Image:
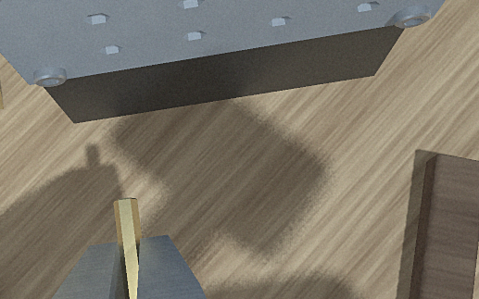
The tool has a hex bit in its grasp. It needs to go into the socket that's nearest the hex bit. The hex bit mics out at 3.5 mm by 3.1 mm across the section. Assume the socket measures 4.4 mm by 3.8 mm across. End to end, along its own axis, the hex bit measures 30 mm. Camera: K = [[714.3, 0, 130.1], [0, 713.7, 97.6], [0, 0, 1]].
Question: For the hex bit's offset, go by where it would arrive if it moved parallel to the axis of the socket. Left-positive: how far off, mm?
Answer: -0.8 mm
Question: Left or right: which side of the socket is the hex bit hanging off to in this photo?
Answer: right
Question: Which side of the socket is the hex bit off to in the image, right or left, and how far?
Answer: Right, 0.8 mm
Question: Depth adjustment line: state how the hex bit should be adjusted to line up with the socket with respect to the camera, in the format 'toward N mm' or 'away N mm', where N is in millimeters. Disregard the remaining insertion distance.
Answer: toward 2.2 mm
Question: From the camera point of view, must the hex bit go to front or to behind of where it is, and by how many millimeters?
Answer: To front, 2.2 mm
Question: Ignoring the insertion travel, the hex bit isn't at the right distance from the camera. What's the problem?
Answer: It's too far from the camera.
